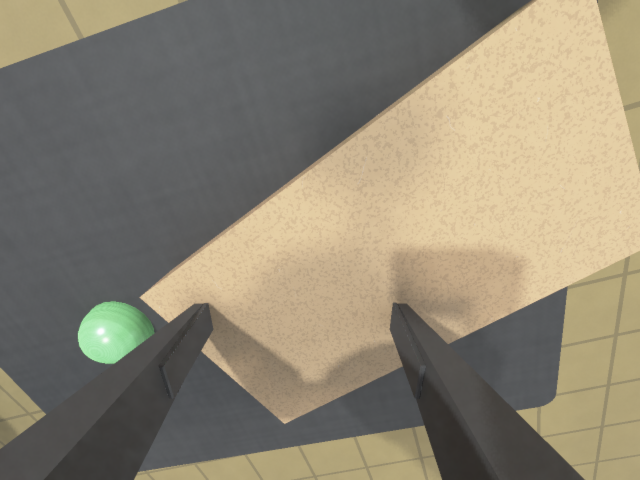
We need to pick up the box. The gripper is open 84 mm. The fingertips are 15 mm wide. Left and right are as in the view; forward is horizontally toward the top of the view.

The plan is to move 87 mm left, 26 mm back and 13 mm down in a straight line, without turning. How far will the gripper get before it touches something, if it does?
About 1 mm
